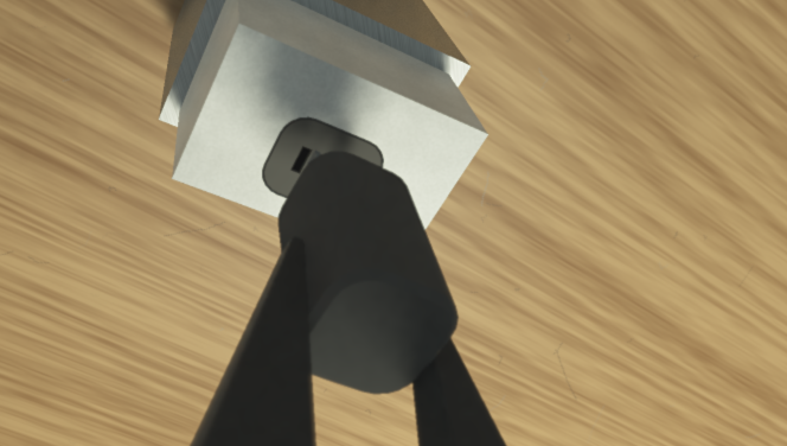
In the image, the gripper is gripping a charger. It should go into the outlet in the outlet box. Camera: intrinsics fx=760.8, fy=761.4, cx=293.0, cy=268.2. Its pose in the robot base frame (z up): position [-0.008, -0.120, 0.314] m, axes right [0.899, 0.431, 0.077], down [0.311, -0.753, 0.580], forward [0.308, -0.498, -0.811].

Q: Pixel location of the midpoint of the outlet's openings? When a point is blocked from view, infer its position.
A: (322, 168)

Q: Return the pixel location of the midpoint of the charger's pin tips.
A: (333, 170)

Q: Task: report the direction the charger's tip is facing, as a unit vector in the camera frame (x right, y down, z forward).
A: [-0.08, -0.58, 0.81]

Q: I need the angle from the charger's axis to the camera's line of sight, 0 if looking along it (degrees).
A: 29°

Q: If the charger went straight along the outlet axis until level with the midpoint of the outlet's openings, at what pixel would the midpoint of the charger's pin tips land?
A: (330, 156)

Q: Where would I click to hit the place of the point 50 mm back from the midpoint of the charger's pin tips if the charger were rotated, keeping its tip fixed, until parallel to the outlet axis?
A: (363, 290)

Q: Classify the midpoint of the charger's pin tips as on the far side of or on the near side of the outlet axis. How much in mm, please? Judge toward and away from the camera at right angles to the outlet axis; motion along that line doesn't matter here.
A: near side, 2.9 mm

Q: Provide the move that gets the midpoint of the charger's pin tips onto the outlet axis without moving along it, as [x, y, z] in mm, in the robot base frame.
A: [-0.1, -3.9, 0.0]

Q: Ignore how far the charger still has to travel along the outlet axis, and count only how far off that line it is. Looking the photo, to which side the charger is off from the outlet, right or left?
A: Right

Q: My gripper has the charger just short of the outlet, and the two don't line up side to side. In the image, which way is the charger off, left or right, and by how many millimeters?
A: Right, 2.5 mm

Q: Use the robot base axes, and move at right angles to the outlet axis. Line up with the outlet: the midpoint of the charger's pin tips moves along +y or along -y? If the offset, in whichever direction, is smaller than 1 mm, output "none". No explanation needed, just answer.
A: -y

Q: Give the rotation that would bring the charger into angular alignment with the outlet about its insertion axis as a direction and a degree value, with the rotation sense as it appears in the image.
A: anticlockwise 2 deg
